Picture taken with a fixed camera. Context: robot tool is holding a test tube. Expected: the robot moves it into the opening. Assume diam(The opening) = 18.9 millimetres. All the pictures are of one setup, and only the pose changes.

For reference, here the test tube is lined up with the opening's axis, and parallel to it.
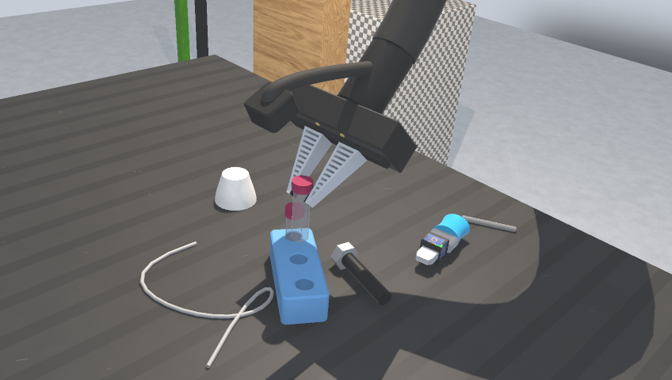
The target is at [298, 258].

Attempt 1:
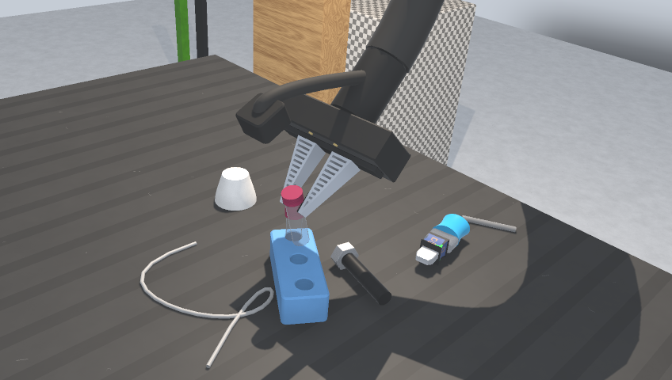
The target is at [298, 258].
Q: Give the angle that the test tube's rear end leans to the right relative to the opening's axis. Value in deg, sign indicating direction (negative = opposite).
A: -9.7
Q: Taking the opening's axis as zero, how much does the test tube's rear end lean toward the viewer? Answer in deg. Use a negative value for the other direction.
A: 11.3
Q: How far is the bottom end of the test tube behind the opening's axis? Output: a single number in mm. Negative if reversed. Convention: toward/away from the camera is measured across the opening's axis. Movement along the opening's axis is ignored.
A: 1.5
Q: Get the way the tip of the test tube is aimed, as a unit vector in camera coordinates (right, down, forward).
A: [0.09, 0.74, 0.67]

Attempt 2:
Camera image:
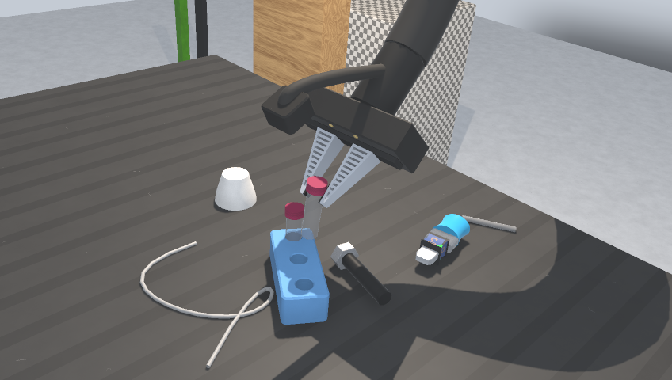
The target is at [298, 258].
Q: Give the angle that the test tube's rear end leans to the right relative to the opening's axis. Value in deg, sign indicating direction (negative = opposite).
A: 4.2
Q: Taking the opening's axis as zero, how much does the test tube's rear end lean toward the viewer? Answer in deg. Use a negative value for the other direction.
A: 4.1
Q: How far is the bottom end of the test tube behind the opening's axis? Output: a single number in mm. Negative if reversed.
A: 12.9
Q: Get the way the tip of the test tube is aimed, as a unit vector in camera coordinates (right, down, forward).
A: [-0.14, 0.81, 0.56]

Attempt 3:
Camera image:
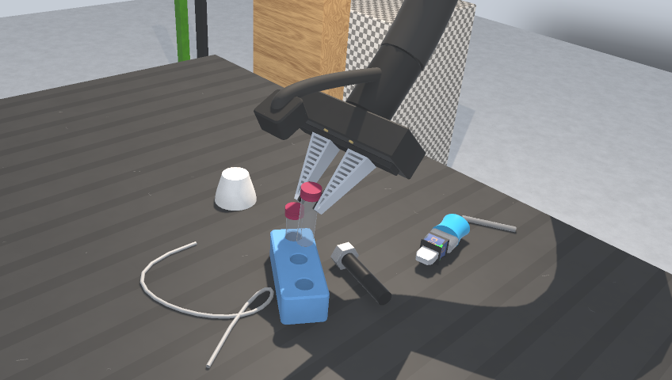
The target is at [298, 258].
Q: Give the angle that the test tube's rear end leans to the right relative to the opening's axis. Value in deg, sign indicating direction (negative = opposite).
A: 3.1
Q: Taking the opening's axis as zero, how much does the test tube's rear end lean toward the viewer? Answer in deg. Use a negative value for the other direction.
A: 3.4
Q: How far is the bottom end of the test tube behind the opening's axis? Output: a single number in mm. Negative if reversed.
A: -2.2
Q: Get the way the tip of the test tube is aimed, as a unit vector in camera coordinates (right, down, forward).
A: [-0.13, 0.82, 0.56]

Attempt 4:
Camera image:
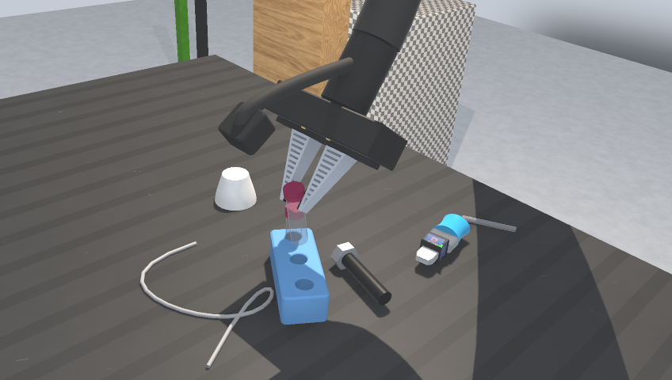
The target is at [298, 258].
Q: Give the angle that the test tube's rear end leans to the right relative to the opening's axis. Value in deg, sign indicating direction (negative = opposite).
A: -7.0
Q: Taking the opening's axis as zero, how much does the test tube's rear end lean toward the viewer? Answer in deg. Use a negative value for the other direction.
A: 6.9
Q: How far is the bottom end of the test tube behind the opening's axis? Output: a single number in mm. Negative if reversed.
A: -2.5
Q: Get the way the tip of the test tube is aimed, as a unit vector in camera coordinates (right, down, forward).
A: [0.05, 0.79, 0.61]

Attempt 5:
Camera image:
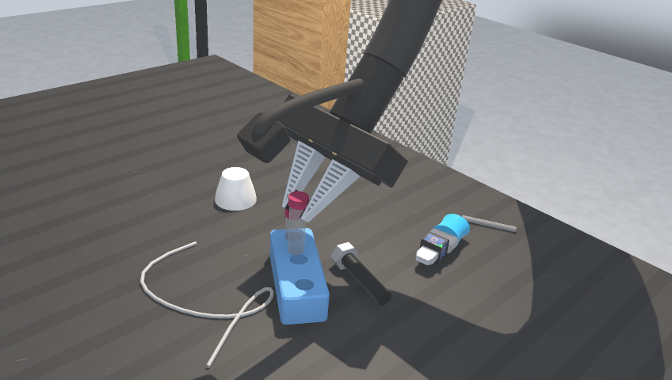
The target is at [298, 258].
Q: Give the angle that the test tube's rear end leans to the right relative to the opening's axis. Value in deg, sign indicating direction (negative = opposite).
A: 0.5
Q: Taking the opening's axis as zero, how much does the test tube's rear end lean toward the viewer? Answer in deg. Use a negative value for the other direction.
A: -0.5
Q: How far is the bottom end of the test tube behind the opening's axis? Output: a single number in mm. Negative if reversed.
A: 13.7
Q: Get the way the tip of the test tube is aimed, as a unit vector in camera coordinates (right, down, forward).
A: [-0.08, 0.86, 0.50]

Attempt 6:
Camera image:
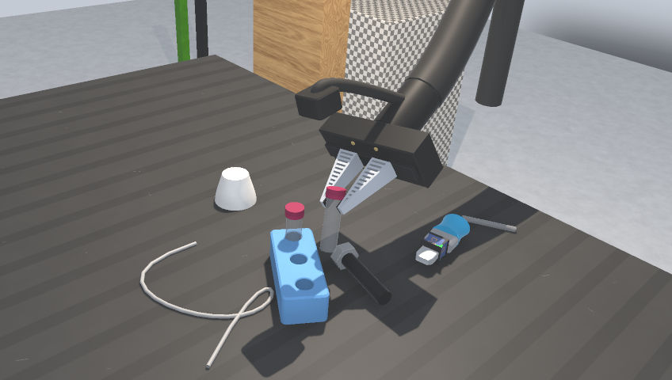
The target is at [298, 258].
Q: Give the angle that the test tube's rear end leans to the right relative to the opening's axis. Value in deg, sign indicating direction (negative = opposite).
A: 3.8
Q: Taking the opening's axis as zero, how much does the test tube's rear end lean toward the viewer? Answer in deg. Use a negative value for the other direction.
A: -18.4
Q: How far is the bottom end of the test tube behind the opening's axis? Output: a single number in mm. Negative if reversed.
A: 11.7
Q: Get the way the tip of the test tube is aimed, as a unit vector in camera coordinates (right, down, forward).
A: [-0.14, 0.97, 0.21]
